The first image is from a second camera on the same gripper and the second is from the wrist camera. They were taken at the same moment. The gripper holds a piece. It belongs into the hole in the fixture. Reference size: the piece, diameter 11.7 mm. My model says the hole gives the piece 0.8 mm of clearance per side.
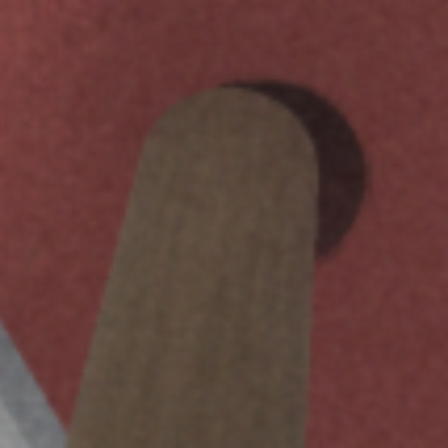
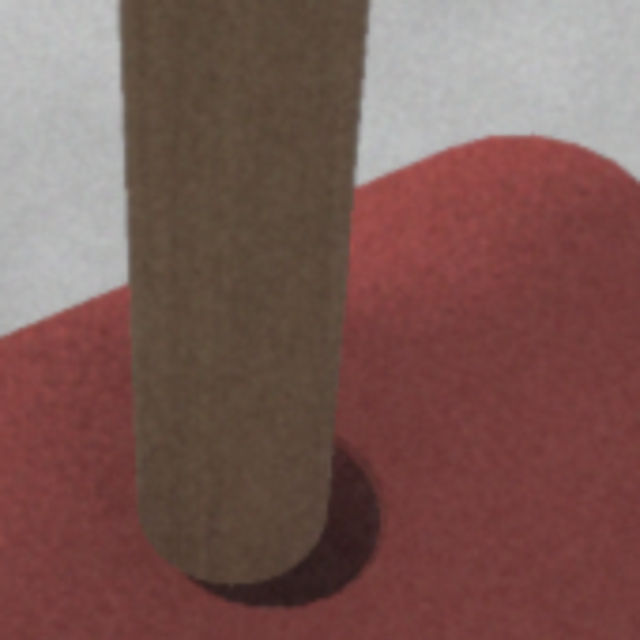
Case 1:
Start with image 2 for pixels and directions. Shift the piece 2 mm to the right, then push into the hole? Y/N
Yes. It's already straight, so go ahead.
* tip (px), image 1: x=228, y=173
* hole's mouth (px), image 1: x=265, y=180
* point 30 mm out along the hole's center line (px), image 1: x=245, y=368
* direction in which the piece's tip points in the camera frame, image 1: [0.00, -0.21, 0.98]
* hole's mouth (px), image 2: x=271, y=510
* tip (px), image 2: x=232, y=502
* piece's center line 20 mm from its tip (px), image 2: x=237, y=298
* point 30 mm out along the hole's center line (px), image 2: x=287, y=183
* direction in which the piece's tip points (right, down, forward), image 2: [0.03, 0.62, 0.79]
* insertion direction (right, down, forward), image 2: [0.03, 0.62, 0.79]
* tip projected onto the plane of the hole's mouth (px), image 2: x=232, y=503
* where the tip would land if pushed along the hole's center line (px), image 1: x=228, y=172
